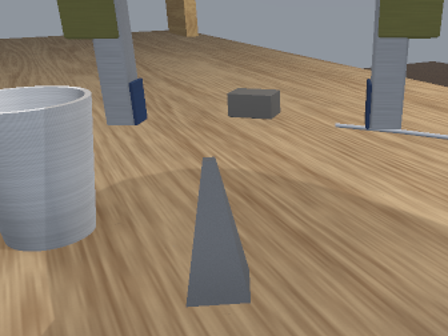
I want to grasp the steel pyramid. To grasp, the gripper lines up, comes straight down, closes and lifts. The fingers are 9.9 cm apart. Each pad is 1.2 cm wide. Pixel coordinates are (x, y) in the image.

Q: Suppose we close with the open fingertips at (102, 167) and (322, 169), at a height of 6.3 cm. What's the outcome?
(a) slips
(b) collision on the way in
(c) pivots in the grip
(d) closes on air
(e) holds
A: e
